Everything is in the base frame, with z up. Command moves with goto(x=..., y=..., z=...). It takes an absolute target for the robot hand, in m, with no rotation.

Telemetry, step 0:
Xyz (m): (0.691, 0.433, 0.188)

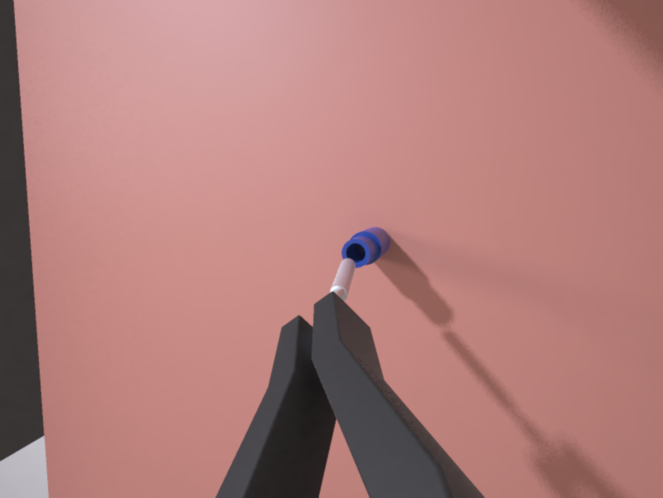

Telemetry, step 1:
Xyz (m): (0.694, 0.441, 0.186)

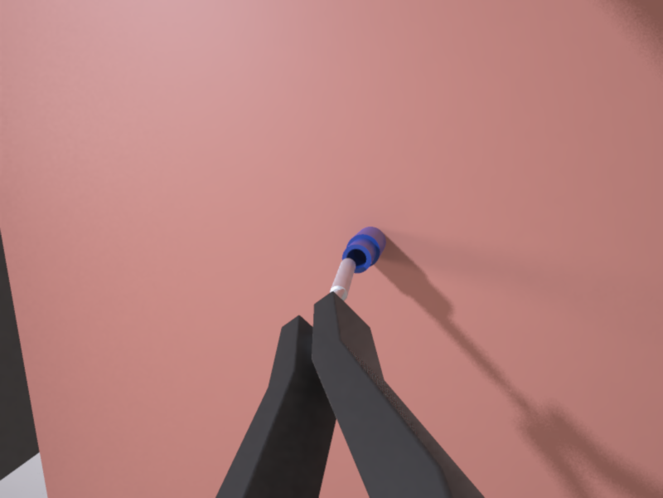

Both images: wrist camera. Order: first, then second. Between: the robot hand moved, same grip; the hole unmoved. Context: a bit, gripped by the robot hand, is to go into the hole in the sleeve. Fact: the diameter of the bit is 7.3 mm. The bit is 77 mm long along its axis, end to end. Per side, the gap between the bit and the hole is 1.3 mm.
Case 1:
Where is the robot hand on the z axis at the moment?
0.186

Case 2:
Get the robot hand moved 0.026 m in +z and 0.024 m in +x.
goto(x=0.718, y=0.441, z=0.212)

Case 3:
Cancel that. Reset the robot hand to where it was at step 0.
goto(x=0.691, y=0.433, z=0.188)
